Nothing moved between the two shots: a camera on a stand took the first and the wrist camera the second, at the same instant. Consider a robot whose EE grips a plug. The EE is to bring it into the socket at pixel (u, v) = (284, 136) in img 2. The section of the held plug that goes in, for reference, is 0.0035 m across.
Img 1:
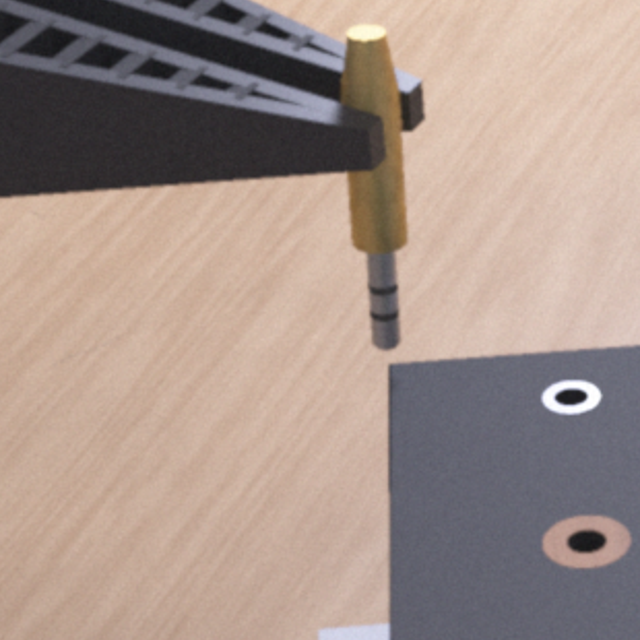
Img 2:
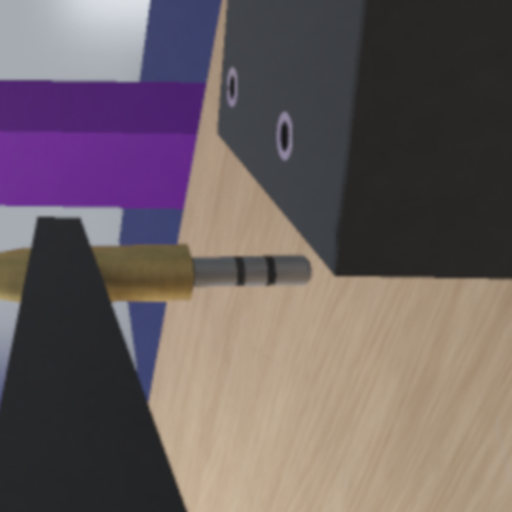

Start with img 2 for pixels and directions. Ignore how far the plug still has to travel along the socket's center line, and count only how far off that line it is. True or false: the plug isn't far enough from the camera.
True
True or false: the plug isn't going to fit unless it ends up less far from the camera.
False
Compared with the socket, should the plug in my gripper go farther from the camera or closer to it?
It should go farther from the camera.
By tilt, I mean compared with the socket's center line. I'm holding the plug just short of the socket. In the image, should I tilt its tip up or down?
Down
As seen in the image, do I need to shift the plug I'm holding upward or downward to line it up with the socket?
upward
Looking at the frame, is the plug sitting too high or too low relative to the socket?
Too low
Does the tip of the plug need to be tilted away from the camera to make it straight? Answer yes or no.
yes
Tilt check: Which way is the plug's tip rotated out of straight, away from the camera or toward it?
The tip is rotated 2.7° toward the camera.
